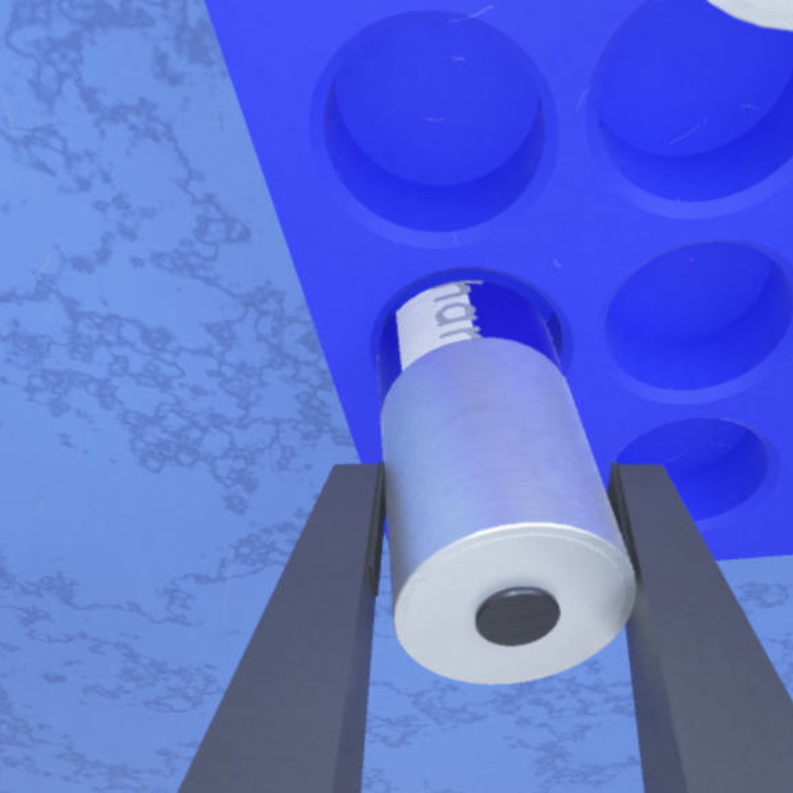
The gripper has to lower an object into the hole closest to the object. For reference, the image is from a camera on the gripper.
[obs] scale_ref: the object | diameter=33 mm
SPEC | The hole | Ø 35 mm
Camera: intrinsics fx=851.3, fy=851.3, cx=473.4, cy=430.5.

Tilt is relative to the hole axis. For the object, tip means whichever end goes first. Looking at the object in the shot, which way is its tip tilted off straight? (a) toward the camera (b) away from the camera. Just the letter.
b

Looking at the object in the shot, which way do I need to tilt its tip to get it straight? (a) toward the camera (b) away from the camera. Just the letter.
a

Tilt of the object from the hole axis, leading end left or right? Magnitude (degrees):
7° left

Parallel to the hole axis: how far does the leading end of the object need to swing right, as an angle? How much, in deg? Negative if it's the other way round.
7
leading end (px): x=464, y=357
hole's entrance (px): x=471, y=352
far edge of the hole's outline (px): x=471, y=417
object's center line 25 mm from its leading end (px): x=481, y=441
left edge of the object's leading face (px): x=377, y=362
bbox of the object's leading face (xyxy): [377, 280, 550, 424]
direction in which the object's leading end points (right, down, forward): [-0.12, -0.63, 0.77]
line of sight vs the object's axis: 35°
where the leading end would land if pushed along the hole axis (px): x=464, y=348
